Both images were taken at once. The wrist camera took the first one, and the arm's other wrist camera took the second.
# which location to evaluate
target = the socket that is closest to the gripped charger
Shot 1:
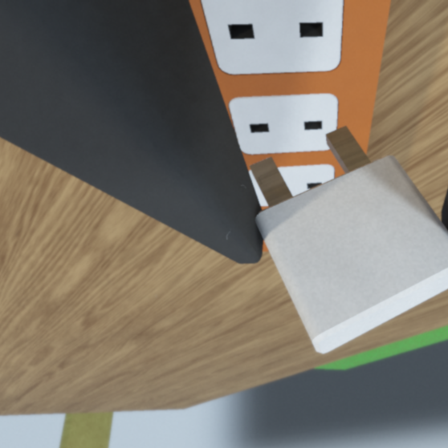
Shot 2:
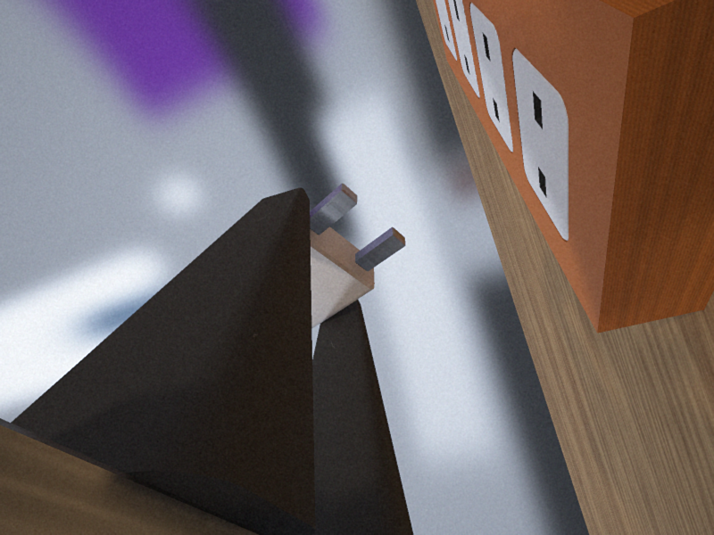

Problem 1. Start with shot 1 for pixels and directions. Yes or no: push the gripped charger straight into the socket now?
No. Tilt the gripped charger's tail end 21 degrees left, pivoting on its tip. Turn it 5 degrees clockwise, as seen from its tail end. Move the gripped charger 4.1 mm left and 2.2 mm to the near side. Then push it straight in.
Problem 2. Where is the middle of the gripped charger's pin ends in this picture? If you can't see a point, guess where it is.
(299, 148)
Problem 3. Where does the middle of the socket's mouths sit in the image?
(276, 30)
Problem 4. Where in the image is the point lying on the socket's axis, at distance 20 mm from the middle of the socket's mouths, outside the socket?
(279, 74)
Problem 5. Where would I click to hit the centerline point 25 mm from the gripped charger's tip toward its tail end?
(341, 220)
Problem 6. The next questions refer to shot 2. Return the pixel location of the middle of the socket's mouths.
(540, 149)
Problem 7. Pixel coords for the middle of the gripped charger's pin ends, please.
(376, 215)
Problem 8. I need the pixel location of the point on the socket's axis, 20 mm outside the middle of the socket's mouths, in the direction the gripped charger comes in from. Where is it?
(461, 177)
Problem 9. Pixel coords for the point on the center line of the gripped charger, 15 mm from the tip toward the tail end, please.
(342, 241)
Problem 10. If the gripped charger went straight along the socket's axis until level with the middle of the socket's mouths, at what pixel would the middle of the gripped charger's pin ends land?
(537, 157)
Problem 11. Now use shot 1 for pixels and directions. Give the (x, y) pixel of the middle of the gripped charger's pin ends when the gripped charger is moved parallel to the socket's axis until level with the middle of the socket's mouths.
(290, 36)
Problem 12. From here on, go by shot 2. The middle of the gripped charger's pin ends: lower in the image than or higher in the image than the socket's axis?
lower
